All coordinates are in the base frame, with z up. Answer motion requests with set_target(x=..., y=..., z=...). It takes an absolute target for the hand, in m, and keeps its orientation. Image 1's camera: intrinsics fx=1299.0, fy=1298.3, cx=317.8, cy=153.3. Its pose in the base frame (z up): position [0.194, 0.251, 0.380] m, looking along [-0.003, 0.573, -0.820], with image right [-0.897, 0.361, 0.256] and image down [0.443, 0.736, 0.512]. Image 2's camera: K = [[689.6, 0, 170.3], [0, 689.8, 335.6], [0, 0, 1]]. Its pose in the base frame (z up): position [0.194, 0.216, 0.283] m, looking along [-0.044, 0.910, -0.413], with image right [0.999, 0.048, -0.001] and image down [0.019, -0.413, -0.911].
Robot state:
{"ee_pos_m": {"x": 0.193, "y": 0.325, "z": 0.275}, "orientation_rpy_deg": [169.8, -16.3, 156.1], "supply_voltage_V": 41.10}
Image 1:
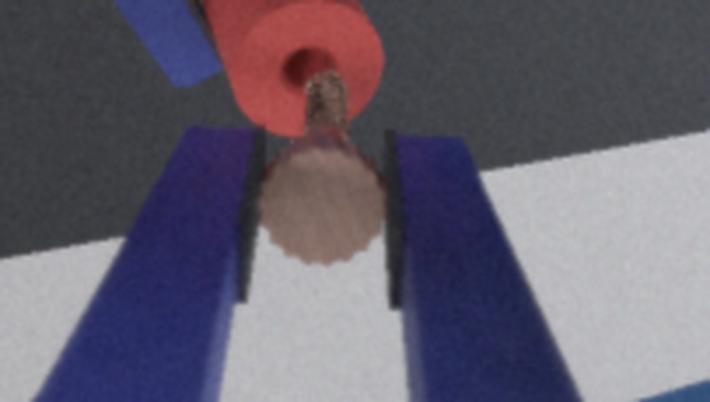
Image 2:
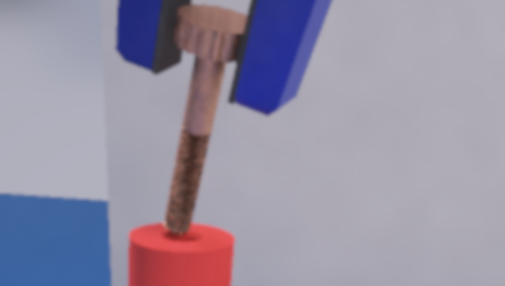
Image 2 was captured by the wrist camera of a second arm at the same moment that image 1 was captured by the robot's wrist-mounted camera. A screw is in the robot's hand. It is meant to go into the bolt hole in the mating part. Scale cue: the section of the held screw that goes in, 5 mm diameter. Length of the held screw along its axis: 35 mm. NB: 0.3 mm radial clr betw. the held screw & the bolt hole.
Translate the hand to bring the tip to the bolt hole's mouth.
set_target(x=0.194, y=0.322, z=0.274)
